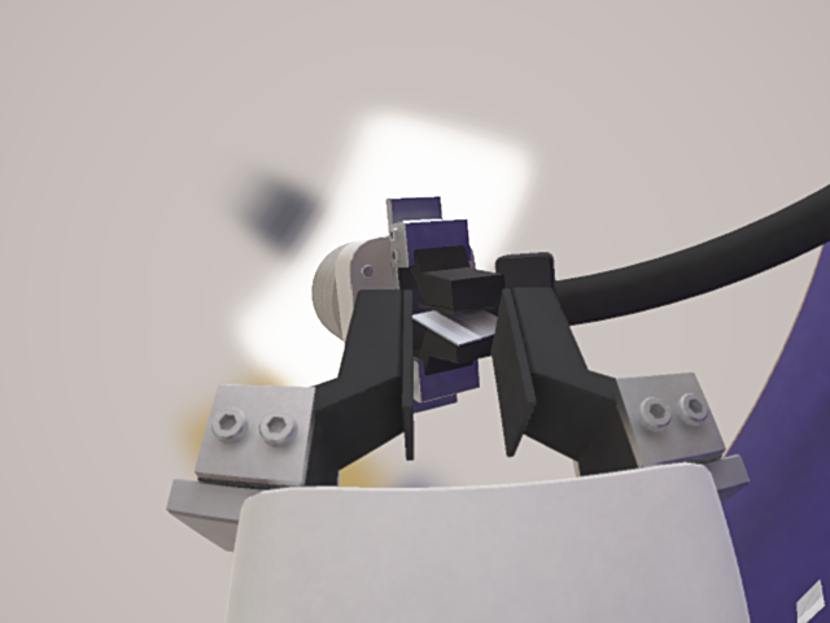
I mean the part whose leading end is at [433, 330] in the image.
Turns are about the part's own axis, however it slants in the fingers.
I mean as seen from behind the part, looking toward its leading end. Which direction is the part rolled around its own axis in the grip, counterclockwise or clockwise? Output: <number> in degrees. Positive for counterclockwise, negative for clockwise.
18
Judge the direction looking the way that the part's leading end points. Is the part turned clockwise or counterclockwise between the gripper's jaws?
Counterclockwise
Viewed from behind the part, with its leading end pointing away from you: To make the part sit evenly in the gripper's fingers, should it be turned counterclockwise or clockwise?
Clockwise
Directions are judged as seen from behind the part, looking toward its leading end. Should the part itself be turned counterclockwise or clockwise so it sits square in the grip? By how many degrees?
18° clockwise
